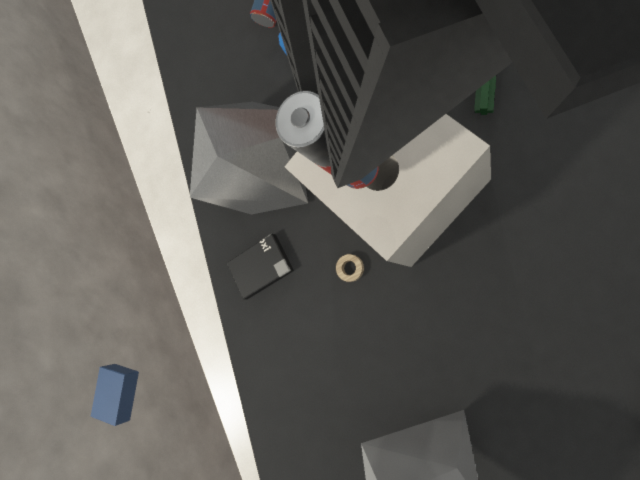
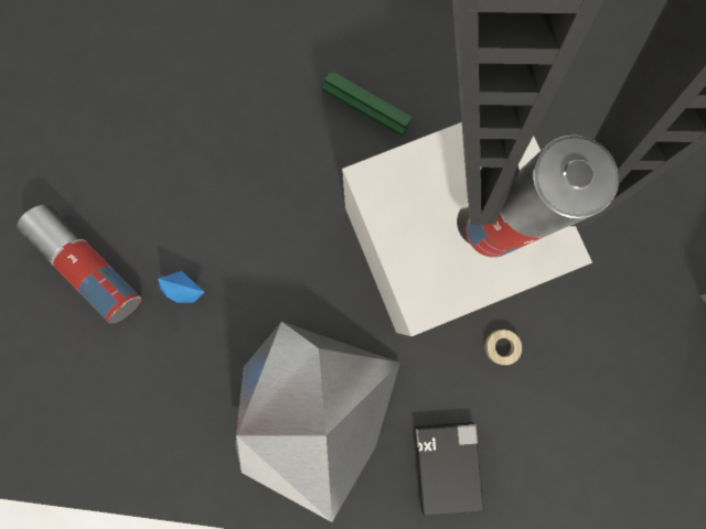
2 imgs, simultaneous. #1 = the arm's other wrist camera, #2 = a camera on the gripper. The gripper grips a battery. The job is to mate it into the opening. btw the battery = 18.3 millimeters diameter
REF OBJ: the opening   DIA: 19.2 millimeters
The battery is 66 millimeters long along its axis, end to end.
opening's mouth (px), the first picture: (379, 170)
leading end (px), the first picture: (358, 168)
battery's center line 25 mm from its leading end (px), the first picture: (341, 153)
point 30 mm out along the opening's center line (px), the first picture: (361, 153)
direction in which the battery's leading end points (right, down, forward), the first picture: [0.36, 0.10, 0.93]
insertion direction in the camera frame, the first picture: [0.36, 0.10, 0.93]
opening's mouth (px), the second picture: (482, 222)
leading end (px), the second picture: (492, 231)
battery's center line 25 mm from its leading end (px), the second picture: (516, 215)
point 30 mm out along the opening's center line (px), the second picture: (506, 203)
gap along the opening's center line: 14.6 mm
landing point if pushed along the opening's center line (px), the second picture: (481, 238)
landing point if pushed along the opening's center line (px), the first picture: (367, 176)
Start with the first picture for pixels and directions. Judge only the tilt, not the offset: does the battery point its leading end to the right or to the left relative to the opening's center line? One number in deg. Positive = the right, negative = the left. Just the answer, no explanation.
0
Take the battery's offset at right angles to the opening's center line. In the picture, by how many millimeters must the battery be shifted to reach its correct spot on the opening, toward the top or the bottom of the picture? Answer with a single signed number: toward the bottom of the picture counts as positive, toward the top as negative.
-2.1 mm
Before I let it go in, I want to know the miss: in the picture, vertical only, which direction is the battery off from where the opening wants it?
Down
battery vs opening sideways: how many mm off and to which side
5.7 mm, left
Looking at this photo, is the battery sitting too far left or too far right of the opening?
It's sitting too far left.
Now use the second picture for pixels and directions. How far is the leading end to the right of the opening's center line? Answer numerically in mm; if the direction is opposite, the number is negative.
-0.4
